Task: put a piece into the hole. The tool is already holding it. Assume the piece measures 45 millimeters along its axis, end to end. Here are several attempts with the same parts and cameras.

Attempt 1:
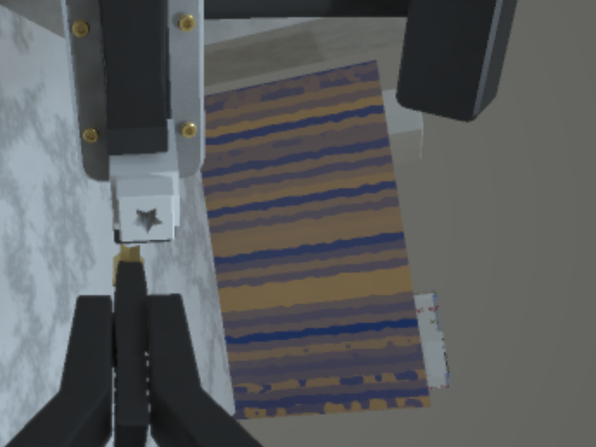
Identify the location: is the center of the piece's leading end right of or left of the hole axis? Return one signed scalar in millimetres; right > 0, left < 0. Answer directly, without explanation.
-3.9
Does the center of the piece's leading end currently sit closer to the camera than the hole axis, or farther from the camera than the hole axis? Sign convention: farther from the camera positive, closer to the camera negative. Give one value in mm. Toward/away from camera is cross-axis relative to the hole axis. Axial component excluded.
-0.3
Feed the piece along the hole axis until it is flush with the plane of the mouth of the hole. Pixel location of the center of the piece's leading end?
(128, 219)

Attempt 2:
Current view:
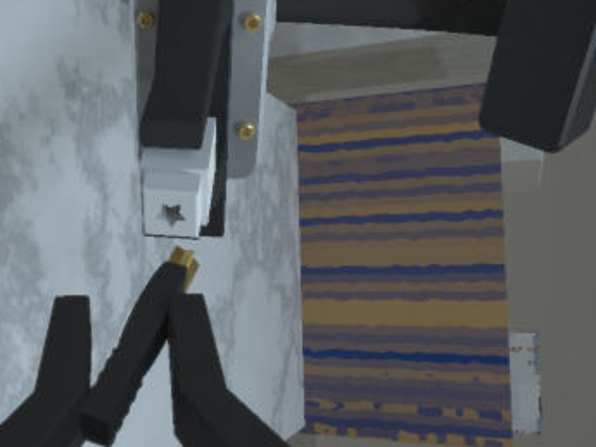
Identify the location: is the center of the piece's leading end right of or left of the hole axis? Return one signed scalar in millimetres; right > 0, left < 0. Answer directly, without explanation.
+4.7
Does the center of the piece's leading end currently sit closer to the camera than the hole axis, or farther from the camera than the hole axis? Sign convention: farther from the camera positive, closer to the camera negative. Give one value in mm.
0.0
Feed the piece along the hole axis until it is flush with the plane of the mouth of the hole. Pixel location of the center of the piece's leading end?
(191, 218)

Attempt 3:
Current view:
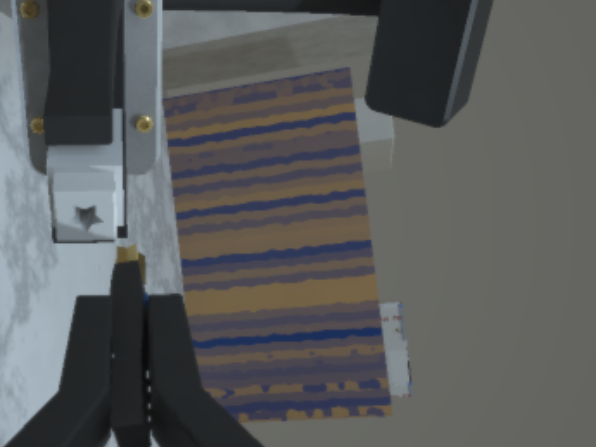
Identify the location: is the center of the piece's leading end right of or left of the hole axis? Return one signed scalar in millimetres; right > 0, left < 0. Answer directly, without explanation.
+8.9
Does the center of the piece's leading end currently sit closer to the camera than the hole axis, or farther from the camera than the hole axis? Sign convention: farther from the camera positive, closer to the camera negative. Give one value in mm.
+9.4
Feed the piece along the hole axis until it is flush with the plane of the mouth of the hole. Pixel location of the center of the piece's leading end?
(128, 253)
